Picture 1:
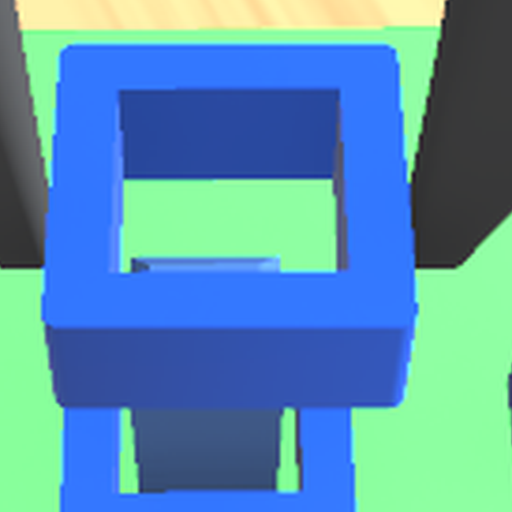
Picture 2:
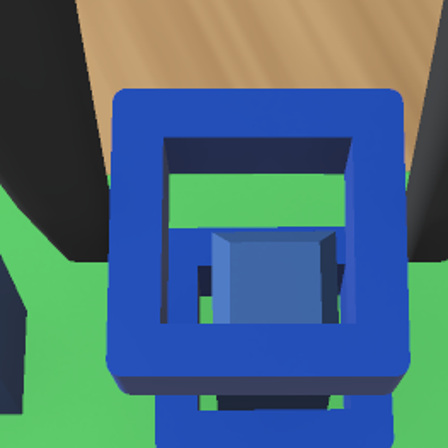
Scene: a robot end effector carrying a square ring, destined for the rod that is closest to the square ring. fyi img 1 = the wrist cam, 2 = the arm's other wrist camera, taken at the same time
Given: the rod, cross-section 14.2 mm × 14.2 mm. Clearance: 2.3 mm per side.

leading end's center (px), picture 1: x=228, y=265
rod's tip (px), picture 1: x=205, y=313
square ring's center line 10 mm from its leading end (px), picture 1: x=228, y=196
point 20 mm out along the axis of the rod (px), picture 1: x=203, y=200
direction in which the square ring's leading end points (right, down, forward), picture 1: [0.00, 0.59, 0.81]
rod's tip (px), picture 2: x=275, y=284
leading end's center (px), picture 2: x=257, y=259
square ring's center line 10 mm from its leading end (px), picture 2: x=257, y=235
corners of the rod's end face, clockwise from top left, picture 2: x=229, y=242, x=319, y=241, x=322, y=327, x=230, y=328
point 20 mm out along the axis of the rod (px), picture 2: x=278, y=220
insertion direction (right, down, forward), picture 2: [0.00, 0.35, 0.94]
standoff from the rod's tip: 8.8 mm
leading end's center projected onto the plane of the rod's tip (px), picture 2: x=256, y=285
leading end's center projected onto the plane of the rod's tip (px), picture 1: x=228, y=312
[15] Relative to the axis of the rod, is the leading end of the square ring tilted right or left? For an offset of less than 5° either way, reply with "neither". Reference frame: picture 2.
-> neither
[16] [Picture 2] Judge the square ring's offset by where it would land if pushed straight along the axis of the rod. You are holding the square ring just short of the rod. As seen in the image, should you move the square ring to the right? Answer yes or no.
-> Yes
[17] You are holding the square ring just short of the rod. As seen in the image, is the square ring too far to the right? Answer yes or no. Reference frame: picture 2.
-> No
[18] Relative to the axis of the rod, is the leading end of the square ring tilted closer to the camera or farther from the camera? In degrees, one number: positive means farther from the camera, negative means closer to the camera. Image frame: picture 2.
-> 6
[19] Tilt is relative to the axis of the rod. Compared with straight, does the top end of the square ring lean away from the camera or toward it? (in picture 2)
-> toward
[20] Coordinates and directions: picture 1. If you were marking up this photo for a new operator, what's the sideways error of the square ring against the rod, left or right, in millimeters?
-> Right, 2.1 mm
